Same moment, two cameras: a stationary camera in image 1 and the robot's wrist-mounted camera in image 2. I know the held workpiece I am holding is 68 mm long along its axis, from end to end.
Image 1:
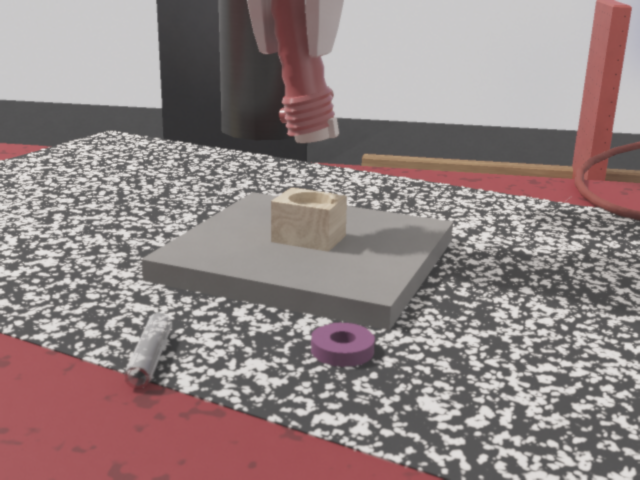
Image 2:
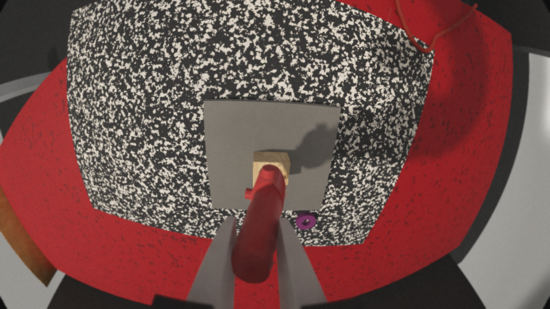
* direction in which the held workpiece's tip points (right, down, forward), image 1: [0.16, 0.94, 0.29]
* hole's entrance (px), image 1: (309, 198)
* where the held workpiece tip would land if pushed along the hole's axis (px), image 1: (313, 193)
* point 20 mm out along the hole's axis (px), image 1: (310, 159)
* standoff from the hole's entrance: 28.4 mm
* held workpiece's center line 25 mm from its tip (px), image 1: (306, 88)
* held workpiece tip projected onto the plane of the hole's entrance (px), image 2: (269, 166)
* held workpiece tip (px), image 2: (271, 185)
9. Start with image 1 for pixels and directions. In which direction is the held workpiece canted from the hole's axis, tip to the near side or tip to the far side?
near side
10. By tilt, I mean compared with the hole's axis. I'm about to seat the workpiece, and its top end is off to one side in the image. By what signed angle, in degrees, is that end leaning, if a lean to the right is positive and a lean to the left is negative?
-10.2°
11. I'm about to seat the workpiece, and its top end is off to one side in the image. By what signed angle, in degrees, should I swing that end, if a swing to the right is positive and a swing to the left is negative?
10.2°
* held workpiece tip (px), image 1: (314, 138)
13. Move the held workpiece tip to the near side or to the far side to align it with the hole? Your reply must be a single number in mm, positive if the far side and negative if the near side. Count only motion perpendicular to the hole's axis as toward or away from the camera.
-8.1
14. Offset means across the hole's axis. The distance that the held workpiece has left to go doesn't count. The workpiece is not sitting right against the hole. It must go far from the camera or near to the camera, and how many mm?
Near to the camera, by 8.1 mm.
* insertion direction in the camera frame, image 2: [-0.06, -0.41, 0.91]
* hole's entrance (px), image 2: (271, 175)
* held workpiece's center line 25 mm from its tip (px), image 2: (265, 208)
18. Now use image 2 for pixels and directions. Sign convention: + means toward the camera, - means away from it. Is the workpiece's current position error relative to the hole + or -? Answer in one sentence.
The error is +.
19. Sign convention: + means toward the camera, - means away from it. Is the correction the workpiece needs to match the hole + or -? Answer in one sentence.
The correction is -.
